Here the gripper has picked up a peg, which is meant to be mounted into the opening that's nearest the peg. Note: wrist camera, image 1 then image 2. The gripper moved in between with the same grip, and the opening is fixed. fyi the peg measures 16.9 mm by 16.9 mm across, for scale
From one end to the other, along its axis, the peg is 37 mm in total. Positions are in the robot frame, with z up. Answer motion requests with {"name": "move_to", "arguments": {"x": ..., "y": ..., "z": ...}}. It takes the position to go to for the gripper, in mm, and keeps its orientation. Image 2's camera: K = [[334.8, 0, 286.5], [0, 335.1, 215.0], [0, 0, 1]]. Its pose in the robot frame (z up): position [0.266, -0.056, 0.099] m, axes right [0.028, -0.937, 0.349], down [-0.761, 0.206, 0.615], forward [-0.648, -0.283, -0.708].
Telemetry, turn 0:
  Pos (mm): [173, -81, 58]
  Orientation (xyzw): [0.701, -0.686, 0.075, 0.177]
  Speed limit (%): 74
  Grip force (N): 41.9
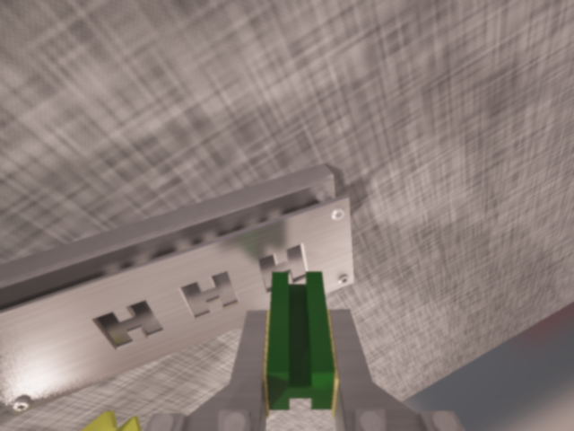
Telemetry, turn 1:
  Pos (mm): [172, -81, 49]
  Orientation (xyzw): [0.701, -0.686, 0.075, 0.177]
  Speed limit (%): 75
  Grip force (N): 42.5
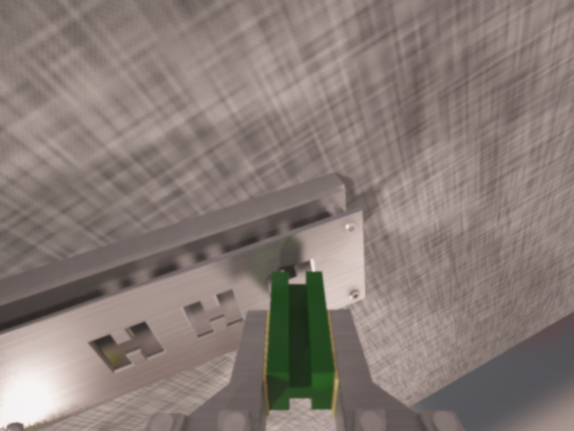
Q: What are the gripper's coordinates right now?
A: [172, -81, 49]

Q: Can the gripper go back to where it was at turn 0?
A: {"name": "move_to", "arguments": {"x": 173, "y": -81, "z": 58}}

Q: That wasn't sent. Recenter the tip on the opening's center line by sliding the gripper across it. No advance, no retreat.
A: {"name": "move_to", "arguments": {"x": 169, "y": -81, "z": 49}}
